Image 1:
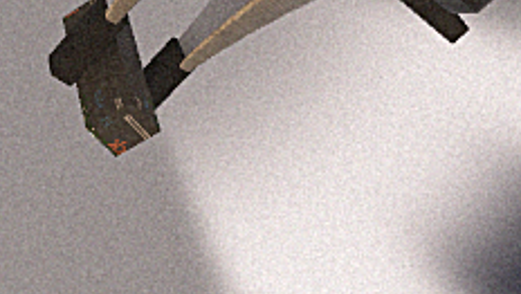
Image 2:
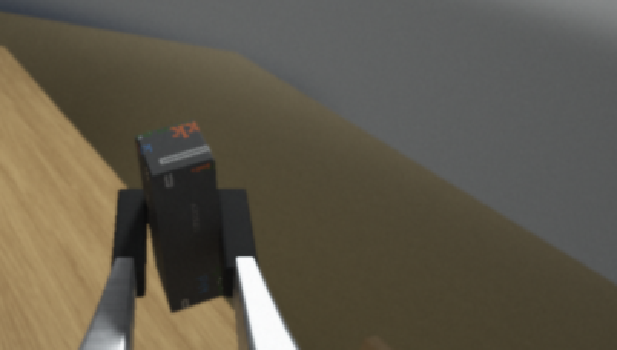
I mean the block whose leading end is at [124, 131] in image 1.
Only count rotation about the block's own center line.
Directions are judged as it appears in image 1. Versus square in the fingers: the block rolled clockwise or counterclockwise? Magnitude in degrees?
Clockwise, 16.6°
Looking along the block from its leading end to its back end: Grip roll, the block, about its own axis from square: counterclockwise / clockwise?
Clockwise
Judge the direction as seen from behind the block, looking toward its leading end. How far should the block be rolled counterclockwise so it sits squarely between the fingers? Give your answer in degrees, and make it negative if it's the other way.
-16.6
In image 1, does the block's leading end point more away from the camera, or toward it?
Toward
